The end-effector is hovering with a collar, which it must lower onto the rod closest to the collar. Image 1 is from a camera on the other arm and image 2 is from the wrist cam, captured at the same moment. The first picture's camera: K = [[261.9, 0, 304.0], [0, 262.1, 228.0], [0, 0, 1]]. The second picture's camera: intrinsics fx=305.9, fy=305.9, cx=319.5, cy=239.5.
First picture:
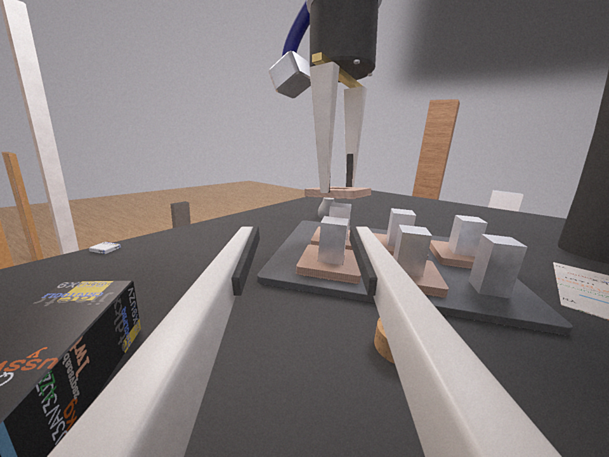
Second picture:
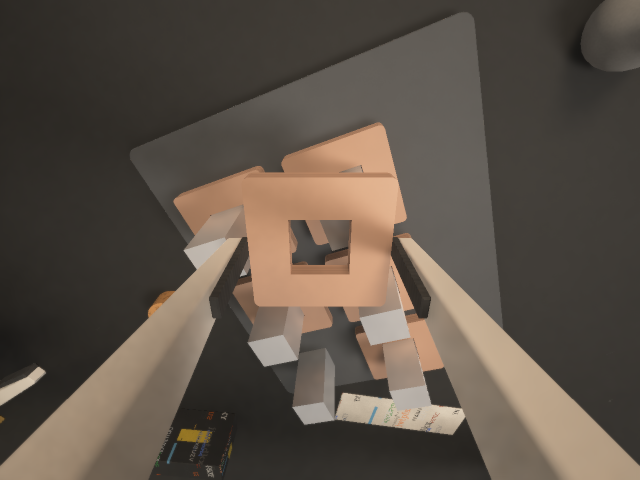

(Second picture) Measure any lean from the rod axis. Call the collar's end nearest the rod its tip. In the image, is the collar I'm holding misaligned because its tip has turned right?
No
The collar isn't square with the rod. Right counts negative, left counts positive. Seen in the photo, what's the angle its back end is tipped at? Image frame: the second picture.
-3.0°
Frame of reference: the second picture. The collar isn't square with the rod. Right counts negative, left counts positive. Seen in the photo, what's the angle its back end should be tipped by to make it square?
3.0°
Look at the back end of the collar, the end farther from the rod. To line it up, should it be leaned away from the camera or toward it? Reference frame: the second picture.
Away
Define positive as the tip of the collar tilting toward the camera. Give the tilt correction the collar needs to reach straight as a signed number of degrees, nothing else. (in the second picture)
5.9
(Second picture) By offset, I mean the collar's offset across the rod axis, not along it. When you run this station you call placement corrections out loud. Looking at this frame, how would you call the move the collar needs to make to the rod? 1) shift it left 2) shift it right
2
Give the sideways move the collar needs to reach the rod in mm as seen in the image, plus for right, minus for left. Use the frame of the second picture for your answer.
+10.9 mm
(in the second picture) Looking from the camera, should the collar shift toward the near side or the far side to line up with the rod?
Near side
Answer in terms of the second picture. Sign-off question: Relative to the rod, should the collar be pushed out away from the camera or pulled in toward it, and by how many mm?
In toward the camera, 0.9 mm
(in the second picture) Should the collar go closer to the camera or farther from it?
Closer
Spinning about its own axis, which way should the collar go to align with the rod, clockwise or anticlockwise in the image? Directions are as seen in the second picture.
It should go anticlockwise.
